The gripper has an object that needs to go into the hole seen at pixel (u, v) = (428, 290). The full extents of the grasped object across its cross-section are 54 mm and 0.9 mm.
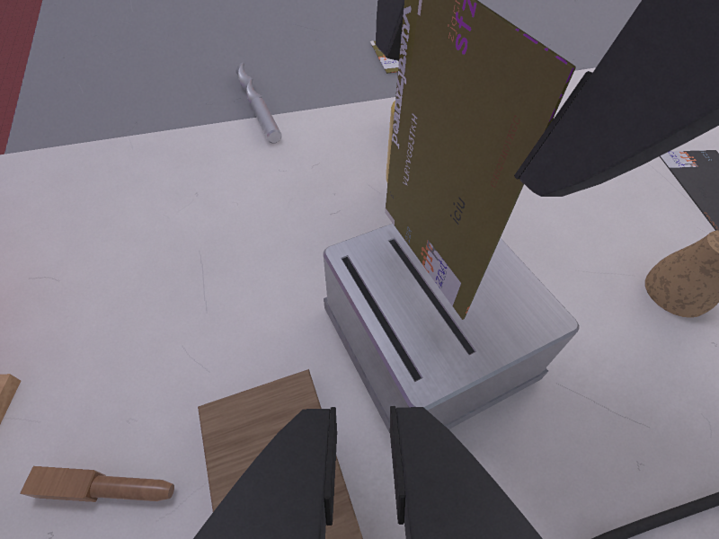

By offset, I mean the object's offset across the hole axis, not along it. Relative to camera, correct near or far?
Near
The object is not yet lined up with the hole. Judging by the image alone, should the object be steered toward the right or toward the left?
Toward the right
